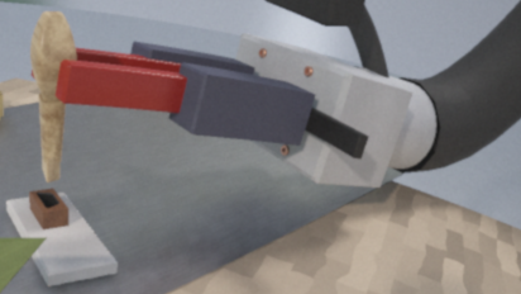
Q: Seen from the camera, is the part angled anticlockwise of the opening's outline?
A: No
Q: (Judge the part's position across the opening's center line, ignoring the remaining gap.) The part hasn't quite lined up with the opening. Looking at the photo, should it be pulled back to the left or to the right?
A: It should be pulled back to the left.
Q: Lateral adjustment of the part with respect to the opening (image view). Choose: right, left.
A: Left
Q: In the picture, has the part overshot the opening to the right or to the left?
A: It has overshot to the right.
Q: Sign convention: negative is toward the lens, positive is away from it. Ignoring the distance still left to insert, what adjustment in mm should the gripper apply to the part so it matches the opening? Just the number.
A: 4.3
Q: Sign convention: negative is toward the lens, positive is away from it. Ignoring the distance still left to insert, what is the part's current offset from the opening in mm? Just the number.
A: -4.3
